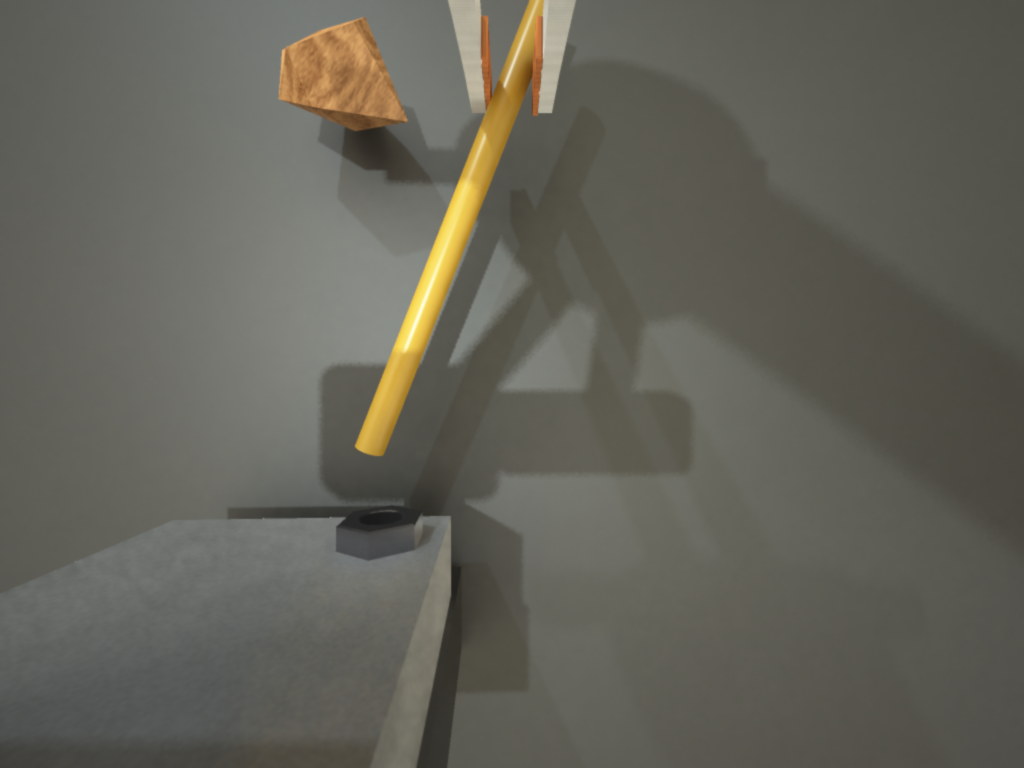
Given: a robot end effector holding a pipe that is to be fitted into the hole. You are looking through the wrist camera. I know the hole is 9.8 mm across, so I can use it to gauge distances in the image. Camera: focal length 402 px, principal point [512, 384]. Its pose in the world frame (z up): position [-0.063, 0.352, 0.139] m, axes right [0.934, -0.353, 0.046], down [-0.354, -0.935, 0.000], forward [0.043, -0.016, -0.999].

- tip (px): [369, 450]
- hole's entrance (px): [381, 517]
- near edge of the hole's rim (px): [382, 524]
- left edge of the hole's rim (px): [358, 519]
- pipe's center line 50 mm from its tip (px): [438, 274]
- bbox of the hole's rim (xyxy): [358, 510, 403, 524]
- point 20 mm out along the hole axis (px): [381, 429]
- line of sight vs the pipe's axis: 74 degrees
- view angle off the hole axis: 73 degrees
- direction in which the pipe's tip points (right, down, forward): [-0.37, 0.93, 0.01]
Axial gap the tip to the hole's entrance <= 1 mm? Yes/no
no
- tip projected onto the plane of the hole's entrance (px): [369, 498]
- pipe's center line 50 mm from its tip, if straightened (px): [369, 262]
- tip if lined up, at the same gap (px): [381, 460]
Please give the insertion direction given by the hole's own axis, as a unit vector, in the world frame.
[-0.35, -0.94, 0.00]
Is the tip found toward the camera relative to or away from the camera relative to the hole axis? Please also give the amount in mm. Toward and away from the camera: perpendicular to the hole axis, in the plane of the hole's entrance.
away, 17 mm
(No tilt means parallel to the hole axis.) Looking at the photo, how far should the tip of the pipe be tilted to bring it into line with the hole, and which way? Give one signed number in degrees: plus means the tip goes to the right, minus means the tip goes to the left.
20°
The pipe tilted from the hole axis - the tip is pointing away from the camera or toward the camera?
away
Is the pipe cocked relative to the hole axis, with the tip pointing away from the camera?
yes
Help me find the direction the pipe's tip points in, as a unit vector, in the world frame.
[-0.67, -0.74, -0.03]
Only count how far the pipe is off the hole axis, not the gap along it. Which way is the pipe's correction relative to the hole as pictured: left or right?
Right
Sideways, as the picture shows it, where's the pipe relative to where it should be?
Too far left
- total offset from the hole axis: 17 mm
